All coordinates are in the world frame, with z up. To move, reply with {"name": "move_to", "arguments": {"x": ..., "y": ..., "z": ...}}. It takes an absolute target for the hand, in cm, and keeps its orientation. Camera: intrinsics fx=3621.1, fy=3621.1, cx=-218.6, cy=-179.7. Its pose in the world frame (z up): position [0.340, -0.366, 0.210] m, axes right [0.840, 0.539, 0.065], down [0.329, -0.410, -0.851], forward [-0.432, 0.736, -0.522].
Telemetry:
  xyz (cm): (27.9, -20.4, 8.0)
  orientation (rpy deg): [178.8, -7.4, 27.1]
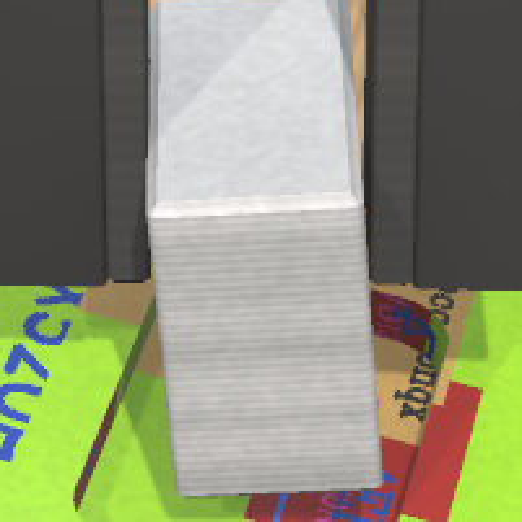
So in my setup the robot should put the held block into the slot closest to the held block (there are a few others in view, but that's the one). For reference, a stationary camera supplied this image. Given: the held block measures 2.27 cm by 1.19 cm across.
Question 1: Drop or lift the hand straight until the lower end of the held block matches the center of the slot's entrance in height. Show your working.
Now at (27.9, -20.4, 8.0)
Move by (0.0, 0.0, -0.2)
x: 27.9 + 0.0 = 27.9
y: -20.4 + 0.0 = -20.4
z: 8.0 - 0.2 = 7.8
Answer: {"name": "move_to", "arguments": {"x": 27.9, "y": -20.4, "z": 7.8}}
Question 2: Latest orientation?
[178.8, -7.4, 27.1]
